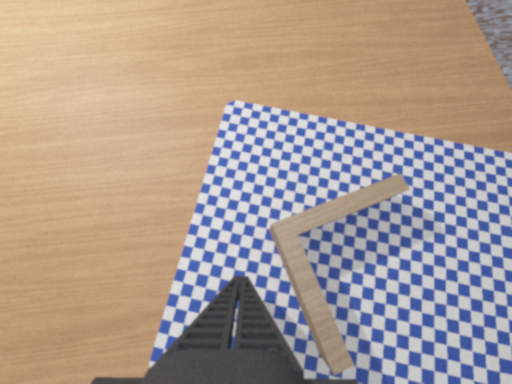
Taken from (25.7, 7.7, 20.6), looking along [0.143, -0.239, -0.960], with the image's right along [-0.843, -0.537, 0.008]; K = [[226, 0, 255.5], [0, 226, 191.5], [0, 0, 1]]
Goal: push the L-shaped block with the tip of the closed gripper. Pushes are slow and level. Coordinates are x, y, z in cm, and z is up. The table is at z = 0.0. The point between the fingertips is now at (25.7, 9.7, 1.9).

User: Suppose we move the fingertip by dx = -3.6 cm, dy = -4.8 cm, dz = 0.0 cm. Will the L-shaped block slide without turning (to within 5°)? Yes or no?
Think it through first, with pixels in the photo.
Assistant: The push goes from (241, 280) to (311, 251).
In the photo, it goes mostly right.
The center of mass is at (323, 245).
The push's line passes through the center of mass.
Pushing right, through the center of mass, slides it with almost no turn.
Answer: Yes
